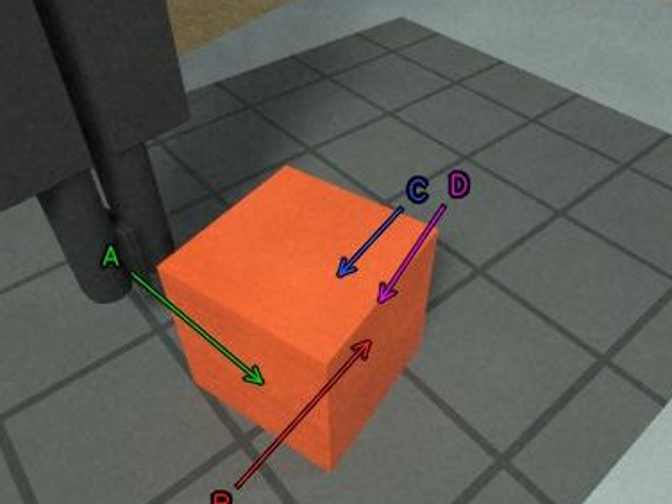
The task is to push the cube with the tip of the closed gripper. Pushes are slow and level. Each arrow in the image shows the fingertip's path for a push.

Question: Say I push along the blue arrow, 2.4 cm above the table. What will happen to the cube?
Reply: It slides along with almost no turn.
